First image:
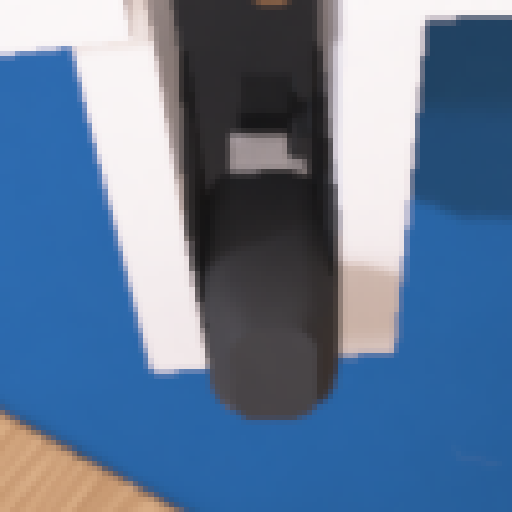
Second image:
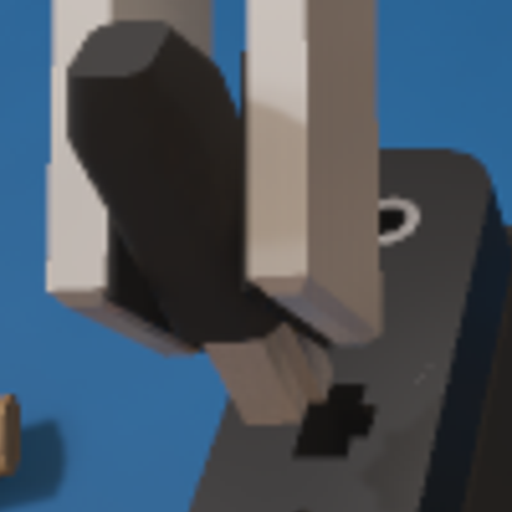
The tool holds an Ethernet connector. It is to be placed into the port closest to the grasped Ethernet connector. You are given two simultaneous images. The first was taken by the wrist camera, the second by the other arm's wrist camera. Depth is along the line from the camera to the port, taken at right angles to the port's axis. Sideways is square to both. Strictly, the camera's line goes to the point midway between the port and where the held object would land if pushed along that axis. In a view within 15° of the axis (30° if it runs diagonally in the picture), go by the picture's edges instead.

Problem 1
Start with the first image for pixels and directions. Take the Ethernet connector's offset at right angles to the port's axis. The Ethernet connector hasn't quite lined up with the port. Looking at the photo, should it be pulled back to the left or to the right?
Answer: It should be pulled back to the right.

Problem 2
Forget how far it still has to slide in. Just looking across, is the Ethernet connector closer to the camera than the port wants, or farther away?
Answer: farther away

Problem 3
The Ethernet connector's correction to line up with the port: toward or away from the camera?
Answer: Toward

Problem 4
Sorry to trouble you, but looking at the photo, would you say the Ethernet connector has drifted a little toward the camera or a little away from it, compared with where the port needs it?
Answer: away

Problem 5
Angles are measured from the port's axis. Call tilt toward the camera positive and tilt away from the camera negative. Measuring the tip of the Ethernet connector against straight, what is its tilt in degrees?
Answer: -5°

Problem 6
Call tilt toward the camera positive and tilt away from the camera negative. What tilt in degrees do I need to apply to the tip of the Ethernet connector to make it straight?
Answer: +5°

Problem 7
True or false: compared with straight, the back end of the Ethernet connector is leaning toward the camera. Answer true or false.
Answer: true
